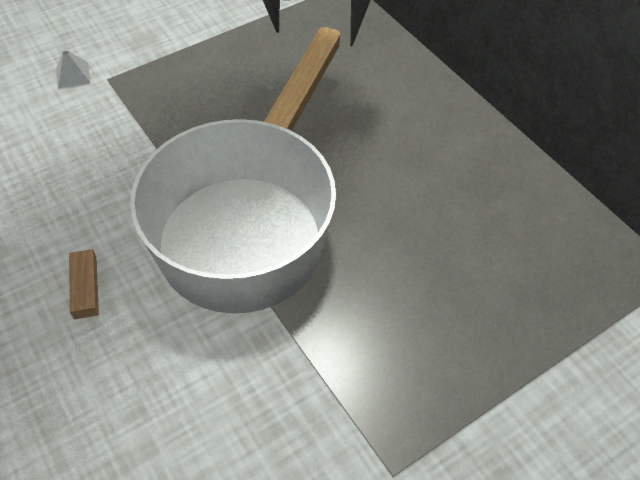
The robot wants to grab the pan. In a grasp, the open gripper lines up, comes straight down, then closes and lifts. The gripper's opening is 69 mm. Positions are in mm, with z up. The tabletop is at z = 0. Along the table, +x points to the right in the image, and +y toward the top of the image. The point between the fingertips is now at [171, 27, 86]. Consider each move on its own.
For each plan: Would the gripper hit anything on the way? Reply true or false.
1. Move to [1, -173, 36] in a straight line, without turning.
true
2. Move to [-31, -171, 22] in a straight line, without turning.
true
